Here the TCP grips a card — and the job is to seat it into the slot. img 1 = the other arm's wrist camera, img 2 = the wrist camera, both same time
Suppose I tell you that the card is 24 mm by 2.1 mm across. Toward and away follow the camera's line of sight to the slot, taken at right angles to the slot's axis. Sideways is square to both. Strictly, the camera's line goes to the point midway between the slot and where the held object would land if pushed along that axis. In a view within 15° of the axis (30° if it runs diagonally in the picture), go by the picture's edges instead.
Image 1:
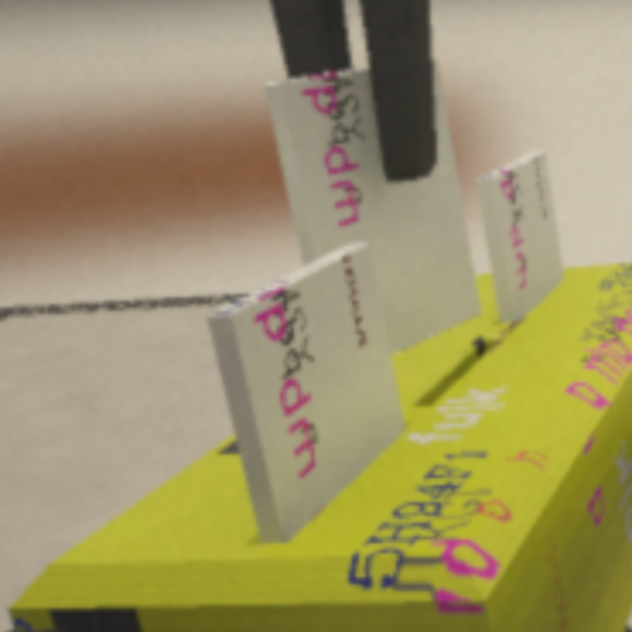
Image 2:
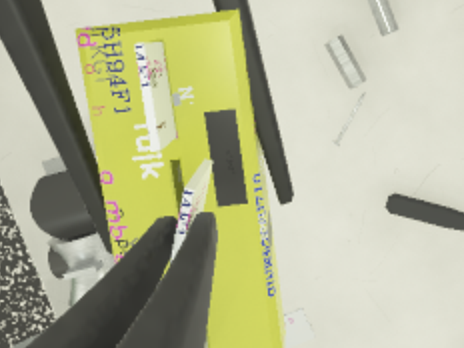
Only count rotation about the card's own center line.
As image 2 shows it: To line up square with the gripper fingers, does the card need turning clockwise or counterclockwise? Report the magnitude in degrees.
19° counterclockwise
